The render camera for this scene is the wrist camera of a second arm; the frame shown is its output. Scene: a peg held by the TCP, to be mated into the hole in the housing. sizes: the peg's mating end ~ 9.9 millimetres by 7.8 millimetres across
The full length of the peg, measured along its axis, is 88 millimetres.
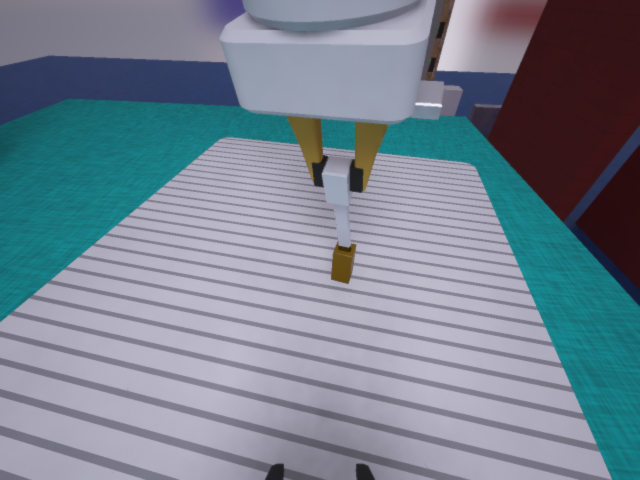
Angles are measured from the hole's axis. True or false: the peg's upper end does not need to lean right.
false
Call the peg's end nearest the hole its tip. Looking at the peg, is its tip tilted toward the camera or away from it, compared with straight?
away
